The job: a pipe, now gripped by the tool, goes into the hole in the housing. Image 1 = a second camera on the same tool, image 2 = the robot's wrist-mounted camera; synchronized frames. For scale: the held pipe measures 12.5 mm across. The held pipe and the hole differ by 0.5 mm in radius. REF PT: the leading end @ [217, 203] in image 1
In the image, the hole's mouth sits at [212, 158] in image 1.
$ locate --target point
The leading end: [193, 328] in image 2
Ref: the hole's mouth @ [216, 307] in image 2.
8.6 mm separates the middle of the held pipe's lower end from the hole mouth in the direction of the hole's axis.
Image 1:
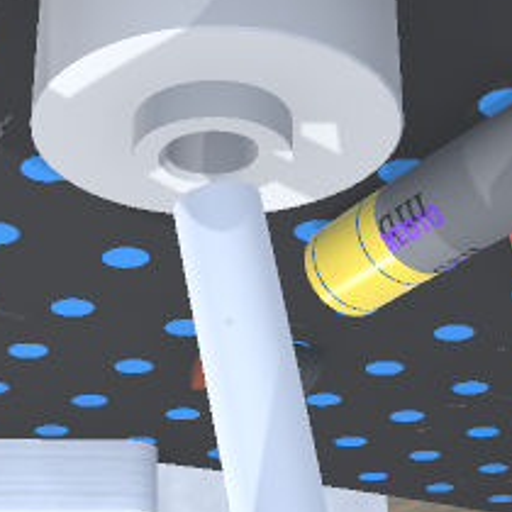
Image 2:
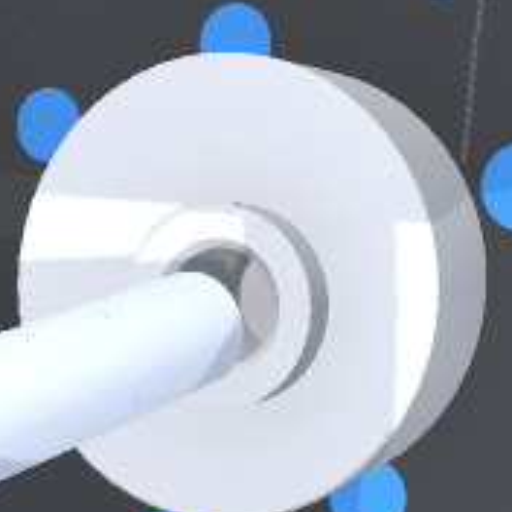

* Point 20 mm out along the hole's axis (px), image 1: [212, 279]
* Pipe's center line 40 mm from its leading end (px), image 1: [269, 463]
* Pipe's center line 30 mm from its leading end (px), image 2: [35, 391]
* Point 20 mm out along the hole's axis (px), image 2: [142, 319]
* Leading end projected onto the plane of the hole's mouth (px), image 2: [223, 323]
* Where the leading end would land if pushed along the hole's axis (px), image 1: [217, 152]
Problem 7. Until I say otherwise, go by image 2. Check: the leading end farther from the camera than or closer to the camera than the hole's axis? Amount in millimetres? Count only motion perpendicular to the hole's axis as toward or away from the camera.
Closer, 1 mm
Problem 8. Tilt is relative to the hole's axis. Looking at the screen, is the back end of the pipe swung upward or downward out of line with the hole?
downward
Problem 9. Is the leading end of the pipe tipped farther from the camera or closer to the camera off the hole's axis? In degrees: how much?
Closer, 8 degrees
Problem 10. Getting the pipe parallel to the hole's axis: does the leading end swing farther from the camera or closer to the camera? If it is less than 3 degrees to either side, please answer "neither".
Farther
